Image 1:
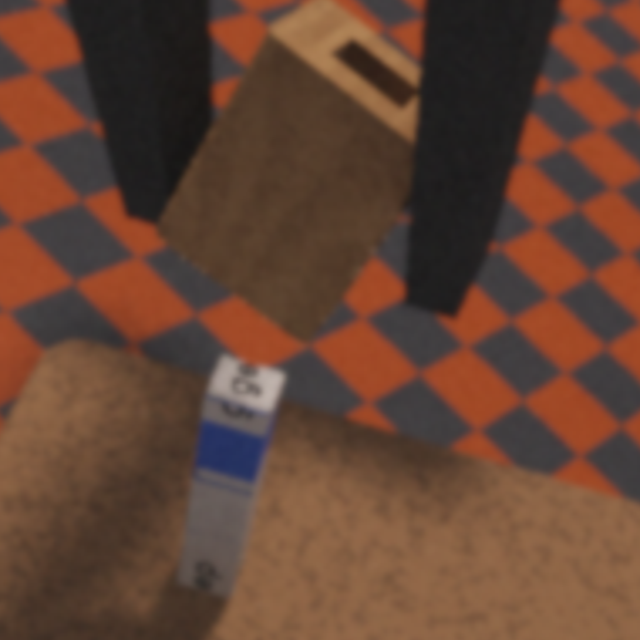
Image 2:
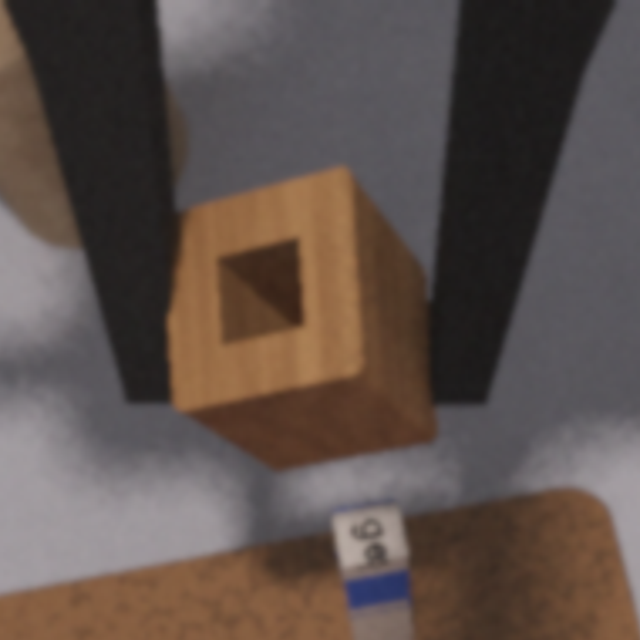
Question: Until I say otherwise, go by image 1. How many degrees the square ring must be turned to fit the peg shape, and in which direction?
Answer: 9° counterclockwise
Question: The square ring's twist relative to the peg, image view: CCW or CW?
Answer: CW
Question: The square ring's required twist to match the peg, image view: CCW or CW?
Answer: CCW
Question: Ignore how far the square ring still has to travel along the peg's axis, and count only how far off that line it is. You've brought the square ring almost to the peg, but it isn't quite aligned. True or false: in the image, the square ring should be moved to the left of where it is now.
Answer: False
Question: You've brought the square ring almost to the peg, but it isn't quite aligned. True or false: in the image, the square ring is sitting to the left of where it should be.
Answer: True
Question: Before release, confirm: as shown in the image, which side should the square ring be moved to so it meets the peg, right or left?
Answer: Right
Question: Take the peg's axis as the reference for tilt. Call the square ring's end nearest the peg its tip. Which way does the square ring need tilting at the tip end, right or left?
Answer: Right
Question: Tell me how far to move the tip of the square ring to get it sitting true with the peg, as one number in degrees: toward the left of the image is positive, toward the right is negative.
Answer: -21°
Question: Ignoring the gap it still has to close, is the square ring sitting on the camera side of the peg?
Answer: Yes
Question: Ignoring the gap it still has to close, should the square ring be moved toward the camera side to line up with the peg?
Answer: No
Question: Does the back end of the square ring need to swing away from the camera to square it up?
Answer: No
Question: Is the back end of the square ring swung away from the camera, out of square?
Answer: Yes
